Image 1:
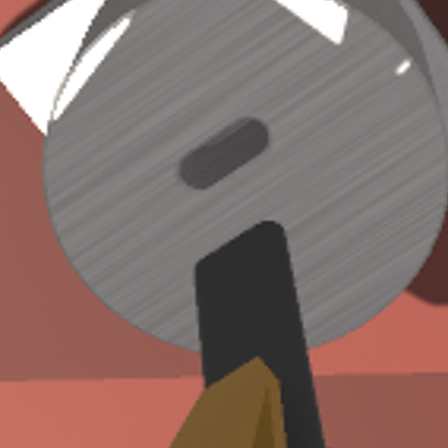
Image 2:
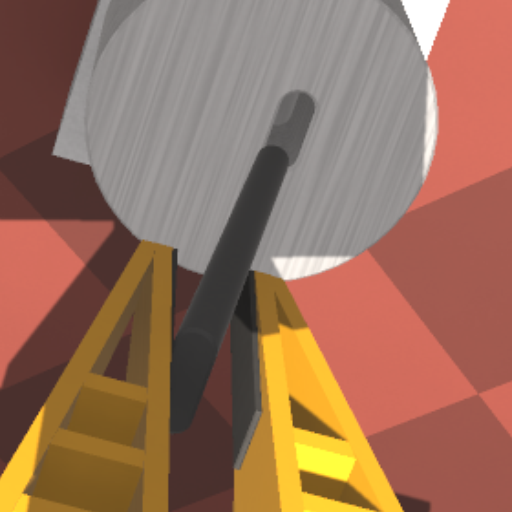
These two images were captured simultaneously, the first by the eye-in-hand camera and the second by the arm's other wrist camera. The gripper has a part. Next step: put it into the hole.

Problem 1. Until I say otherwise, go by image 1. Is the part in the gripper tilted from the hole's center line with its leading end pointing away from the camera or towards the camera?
towards

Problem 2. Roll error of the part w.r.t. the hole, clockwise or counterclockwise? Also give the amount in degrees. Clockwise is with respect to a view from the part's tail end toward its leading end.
0°

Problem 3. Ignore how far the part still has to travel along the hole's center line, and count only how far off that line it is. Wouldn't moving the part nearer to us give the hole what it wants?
Yes

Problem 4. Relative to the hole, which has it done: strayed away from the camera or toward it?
away

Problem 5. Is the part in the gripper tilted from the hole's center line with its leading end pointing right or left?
left

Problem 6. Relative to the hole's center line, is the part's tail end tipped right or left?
right
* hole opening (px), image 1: [223, 156]
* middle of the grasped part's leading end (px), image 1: [239, 251]
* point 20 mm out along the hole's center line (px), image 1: [215, 226]
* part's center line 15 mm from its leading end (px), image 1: [251, 341]
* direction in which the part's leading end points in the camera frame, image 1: [-0.13, -0.45, 0.88]
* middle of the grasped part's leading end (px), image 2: [263, 185]
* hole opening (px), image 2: [289, 132]
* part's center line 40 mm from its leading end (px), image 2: [195, 350]
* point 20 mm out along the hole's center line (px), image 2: [298, 202]
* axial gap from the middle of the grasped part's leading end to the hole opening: 18.3 mm
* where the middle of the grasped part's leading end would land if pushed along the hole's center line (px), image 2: [258, 122]
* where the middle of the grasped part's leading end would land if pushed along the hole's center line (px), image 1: [244, 185]

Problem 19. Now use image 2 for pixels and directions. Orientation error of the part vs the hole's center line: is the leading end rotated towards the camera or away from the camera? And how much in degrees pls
away, 6°
